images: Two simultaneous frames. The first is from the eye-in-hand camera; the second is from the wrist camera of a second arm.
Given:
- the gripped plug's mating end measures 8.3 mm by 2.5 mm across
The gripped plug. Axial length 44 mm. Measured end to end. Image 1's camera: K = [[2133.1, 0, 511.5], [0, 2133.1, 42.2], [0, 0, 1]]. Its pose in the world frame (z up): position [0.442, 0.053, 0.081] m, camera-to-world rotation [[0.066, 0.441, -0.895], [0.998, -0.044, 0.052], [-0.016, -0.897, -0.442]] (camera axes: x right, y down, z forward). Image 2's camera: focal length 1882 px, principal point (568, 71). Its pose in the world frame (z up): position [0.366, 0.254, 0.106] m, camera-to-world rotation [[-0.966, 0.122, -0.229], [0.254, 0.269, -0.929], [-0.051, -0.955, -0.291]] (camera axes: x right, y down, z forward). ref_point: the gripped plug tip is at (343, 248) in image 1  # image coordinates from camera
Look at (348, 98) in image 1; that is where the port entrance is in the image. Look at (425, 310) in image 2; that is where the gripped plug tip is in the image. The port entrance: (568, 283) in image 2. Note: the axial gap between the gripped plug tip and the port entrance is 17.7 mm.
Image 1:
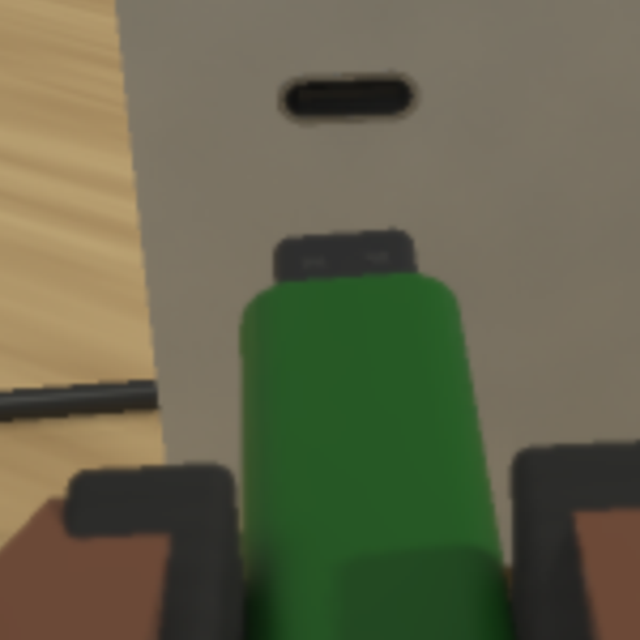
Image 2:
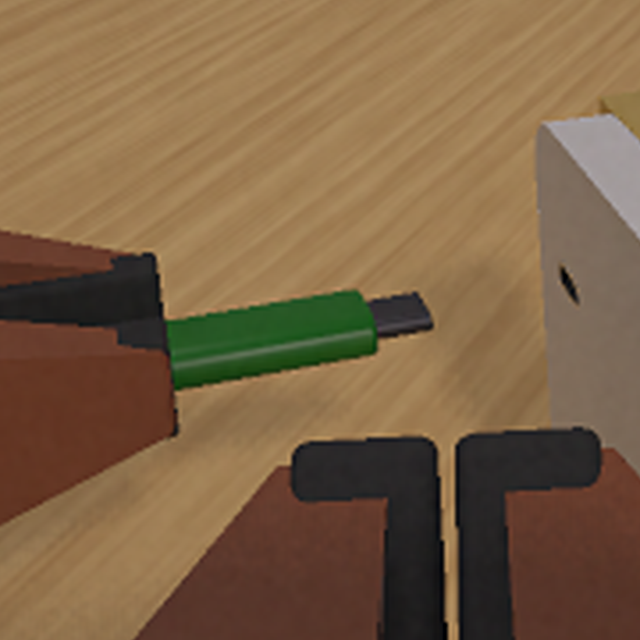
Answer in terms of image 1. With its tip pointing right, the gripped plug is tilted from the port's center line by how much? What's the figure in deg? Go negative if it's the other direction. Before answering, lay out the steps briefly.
Tip at (343, 248)
30 mm back along its center line: (375, 586)
If it were straight, that would be at (340, 589)
The difference has a component of 34.2 px right
At about 21.59 px/mm, that's 34.2 / 21.59 = 1.6 mm
Its rear end leans asin(1.6 / 30) = 3° that way, so its tip points left
So: -3

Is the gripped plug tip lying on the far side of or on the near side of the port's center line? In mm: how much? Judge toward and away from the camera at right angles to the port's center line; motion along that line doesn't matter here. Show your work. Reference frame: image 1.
Image 1: tip at (343, 248), port at (348, 98)
Image 2: tip at (425, 310), port at (568, 283)
Let g be the gap along the axis, d the offset away from image 1's camera, and s the offset to the right in image 1
s ≈ -0.2 mm
In image 1 it looks 8.9 mm out along the axis: 0.46 g + 0.89 d = 8.9
In image 2 it looks 17.4 mm out along the axis: 0.98 g + 0.1 d - 0.19 s = 17.4
Solving: g = 17.6 mm, d = 0.9 mm
So: Far side, 0.9 mm
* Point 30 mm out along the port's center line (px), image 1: (347, 357)
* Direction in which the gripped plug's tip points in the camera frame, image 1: [-0.12, -0.44, 0.89]
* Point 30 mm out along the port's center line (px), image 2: (321, 321)
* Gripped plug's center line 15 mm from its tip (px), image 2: (300, 332)
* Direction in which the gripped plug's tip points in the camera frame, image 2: [0.95, -0.14, 0.28]
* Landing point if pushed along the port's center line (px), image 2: (568, 288)
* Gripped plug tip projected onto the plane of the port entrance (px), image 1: (345, 108)
